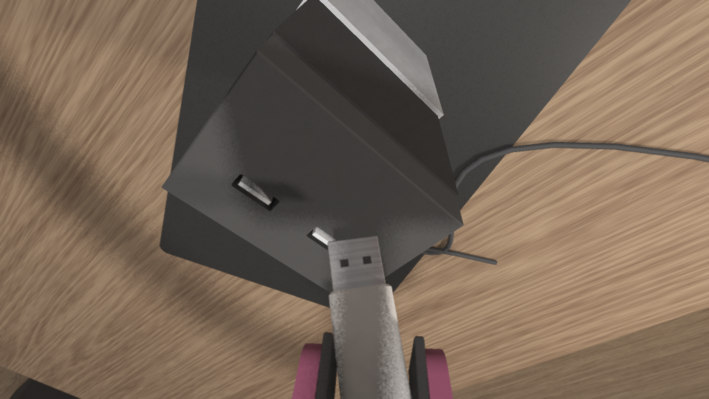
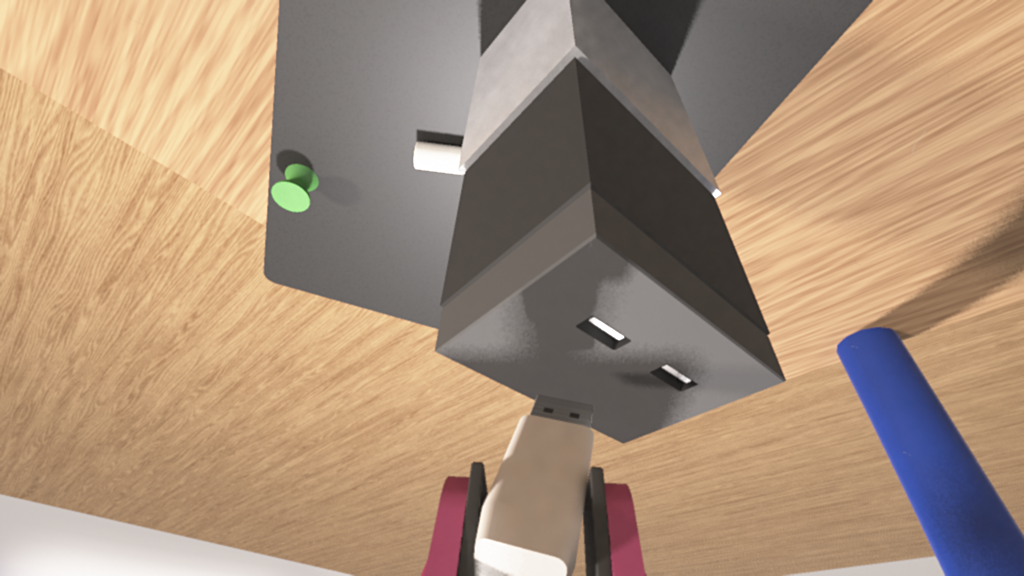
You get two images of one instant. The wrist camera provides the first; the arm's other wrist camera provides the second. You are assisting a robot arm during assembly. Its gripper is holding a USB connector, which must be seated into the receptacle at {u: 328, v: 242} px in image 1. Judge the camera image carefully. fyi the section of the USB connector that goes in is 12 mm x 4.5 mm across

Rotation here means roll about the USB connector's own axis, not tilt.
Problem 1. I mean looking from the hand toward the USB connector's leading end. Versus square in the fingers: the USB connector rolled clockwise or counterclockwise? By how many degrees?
4.1° clockwise
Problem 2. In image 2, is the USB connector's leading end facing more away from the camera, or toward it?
Away
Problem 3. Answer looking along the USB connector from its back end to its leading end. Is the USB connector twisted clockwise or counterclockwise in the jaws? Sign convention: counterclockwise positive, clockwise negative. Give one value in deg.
-4.1
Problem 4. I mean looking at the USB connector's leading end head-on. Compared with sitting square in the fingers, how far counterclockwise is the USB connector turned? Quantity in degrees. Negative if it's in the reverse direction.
+4.1
